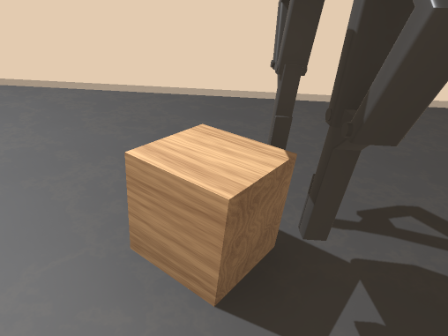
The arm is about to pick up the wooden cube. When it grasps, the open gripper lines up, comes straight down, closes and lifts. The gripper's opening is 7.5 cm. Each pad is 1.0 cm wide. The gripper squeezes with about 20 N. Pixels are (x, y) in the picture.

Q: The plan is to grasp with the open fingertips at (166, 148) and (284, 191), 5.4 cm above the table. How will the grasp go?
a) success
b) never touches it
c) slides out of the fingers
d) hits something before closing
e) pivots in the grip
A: a
